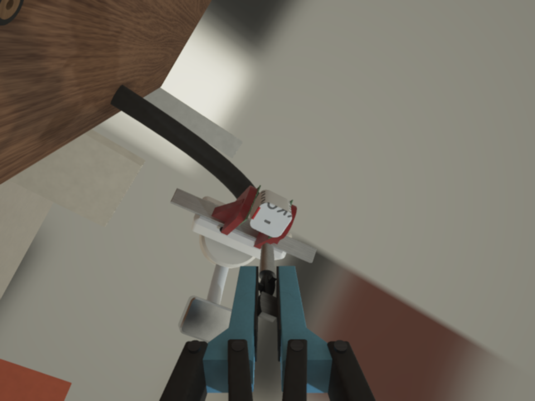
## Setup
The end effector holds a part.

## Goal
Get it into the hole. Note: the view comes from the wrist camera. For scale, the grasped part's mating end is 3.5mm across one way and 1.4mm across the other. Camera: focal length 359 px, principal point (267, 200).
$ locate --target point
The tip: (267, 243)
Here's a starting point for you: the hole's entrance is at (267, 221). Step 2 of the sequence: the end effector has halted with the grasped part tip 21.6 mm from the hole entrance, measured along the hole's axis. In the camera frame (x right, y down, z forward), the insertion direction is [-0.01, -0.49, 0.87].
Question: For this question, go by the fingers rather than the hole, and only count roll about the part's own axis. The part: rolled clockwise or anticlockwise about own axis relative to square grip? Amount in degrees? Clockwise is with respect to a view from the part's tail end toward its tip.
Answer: Can't tell exactly from this view: probably between 50.0° clockwise and 3.0° clockwise. I'd look again from closer, or from another side.
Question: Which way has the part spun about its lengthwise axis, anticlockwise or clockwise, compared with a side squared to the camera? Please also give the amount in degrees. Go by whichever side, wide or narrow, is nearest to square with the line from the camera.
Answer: Can't tell exactly from this view: probably between 38.0° clockwise and 9.0° anticlockwise. I'd look again from closer, or from another side.
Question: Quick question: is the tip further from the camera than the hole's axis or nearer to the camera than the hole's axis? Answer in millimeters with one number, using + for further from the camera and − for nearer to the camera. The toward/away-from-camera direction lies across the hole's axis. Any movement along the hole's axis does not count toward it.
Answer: 0.0
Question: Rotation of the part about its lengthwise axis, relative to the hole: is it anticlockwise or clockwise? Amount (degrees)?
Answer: Unclear from this view: somewhere between 21.0° clockwise and 26.0° anticlockwise. A closer look or another angle would help.
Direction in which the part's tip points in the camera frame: [0.00, -0.49, 0.87]
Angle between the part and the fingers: 0.0°
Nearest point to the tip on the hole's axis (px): (267, 243)
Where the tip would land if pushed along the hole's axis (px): (267, 221)
